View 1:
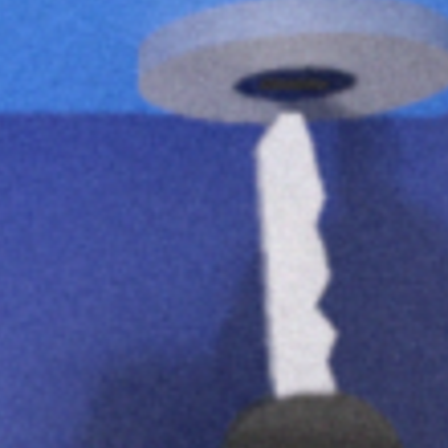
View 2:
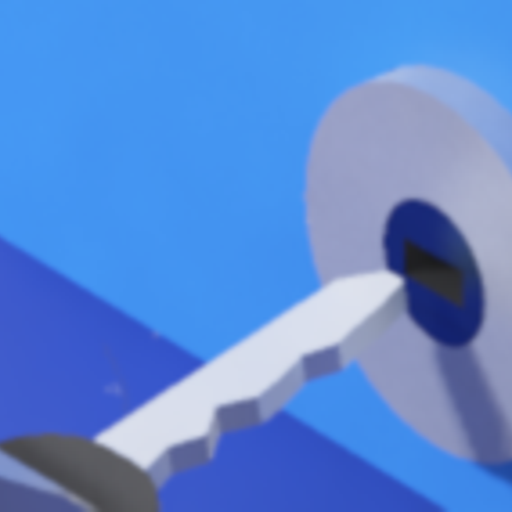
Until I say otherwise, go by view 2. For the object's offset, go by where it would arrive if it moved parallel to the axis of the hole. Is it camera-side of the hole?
No.
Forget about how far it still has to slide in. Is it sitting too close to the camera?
No
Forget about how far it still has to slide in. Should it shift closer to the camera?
Yes
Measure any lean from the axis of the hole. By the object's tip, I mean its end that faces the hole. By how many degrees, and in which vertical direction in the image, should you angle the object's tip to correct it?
9° down
